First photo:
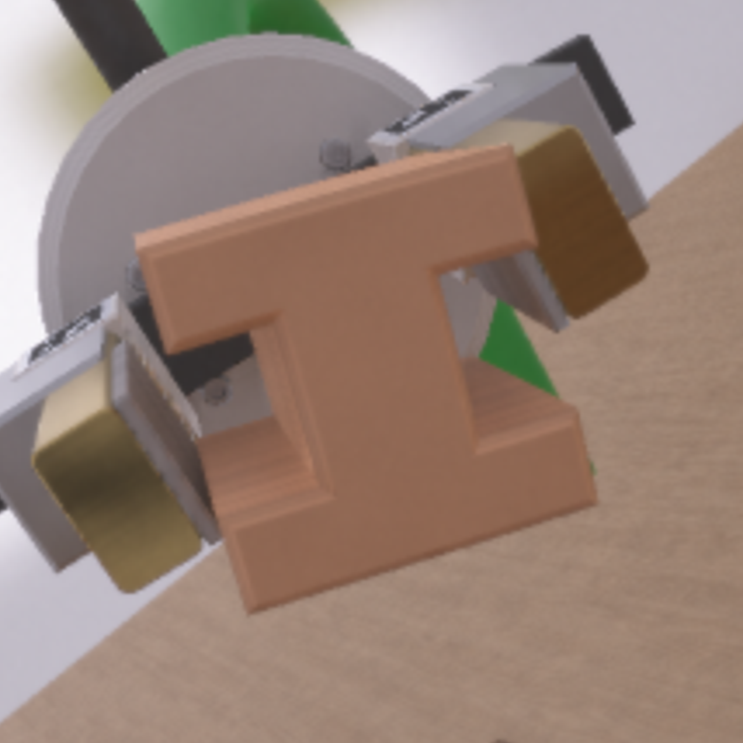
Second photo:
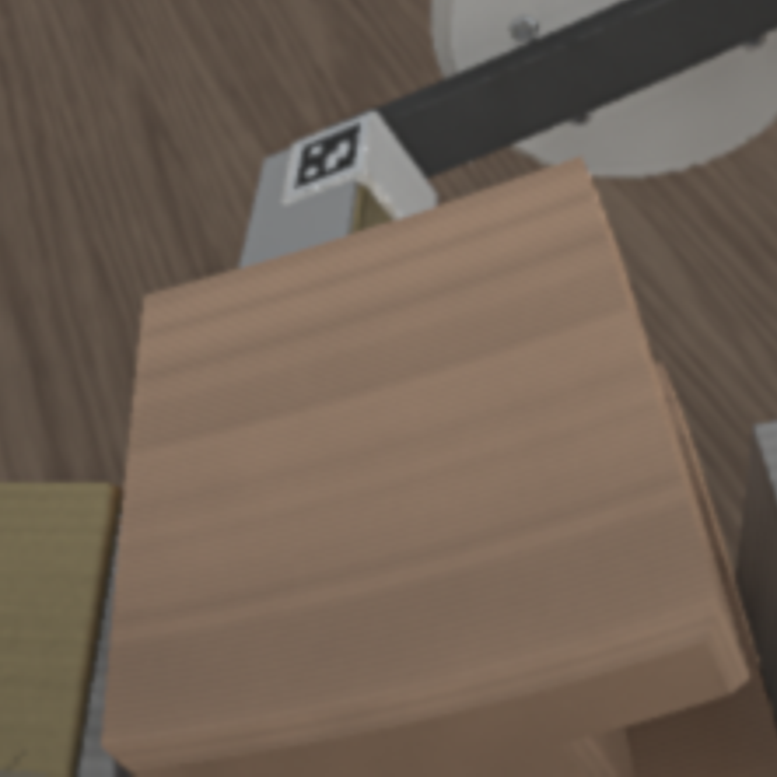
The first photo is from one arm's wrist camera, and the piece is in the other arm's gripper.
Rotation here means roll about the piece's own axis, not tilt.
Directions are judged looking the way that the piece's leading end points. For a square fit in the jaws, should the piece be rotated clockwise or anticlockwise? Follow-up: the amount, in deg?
16° clockwise
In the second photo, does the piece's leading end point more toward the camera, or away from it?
Away
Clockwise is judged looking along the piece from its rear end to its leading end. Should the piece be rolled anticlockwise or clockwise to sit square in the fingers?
Clockwise
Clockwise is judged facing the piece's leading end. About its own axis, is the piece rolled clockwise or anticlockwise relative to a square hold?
Clockwise
